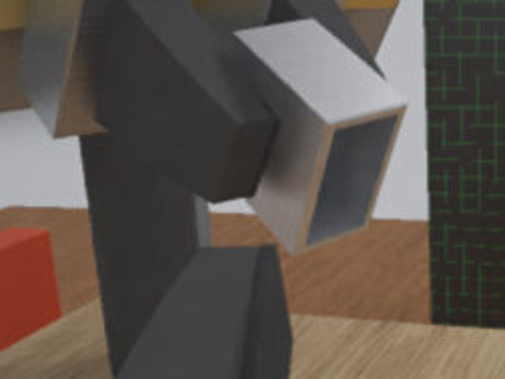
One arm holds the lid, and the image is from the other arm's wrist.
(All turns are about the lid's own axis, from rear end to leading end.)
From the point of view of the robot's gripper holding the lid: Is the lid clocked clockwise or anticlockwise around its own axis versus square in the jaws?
Clockwise
